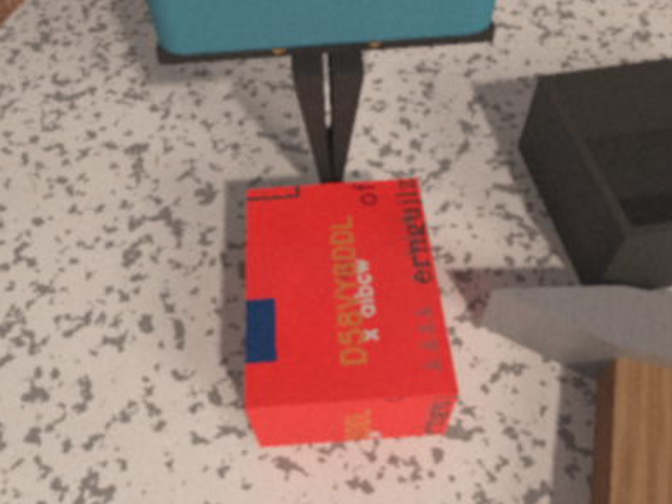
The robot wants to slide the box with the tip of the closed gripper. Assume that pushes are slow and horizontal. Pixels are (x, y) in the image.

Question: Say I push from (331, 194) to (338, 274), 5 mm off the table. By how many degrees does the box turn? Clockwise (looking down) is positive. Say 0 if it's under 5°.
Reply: 0
